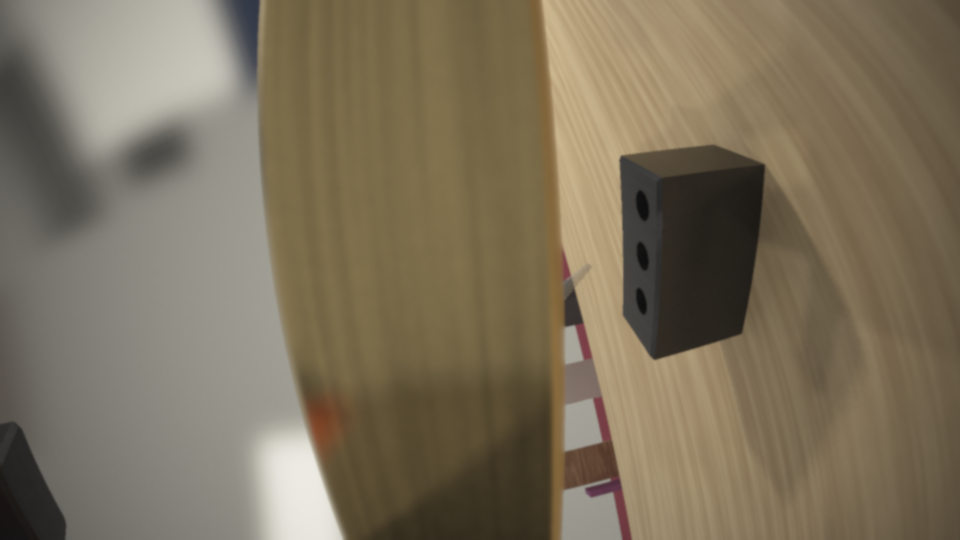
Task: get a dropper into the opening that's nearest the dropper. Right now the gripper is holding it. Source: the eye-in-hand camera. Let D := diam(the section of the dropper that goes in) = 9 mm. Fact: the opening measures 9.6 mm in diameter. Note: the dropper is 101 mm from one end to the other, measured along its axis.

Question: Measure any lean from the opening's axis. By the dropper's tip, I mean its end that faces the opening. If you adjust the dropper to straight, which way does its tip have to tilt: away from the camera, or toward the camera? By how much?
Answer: Away from the camera, 10.2 degrees
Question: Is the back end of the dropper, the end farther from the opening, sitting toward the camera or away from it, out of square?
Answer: Away from it
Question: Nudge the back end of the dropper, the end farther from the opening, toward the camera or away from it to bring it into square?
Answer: Toward the camera
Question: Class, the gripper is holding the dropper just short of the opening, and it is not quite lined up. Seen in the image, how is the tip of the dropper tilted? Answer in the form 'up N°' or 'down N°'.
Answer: up 32.2°
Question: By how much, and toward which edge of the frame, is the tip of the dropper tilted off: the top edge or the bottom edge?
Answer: 32.2° toward the top edge
